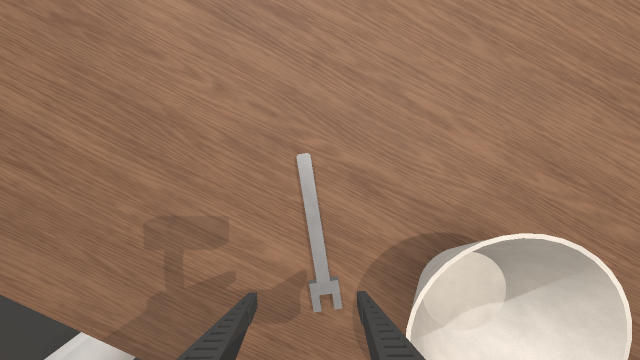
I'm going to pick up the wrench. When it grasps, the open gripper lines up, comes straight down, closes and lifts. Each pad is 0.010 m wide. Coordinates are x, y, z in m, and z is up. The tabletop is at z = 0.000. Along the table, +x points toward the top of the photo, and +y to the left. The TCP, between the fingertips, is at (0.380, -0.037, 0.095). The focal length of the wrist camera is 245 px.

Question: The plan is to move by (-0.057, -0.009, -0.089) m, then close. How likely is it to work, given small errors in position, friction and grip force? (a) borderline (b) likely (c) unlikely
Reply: b

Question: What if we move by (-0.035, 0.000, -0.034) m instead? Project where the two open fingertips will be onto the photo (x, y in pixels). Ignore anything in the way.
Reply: (270, 317) and (350, 316)

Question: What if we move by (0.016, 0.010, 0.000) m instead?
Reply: (240, 275) and (341, 273)

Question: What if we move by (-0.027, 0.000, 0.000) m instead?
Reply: (257, 340) and (355, 339)

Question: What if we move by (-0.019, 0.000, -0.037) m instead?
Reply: (270, 295) and (349, 294)

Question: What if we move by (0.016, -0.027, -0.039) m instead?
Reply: (305, 251) and (385, 250)

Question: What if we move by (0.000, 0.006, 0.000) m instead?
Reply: (246, 299) and (346, 298)

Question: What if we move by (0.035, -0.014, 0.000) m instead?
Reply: (278, 246) and (380, 244)
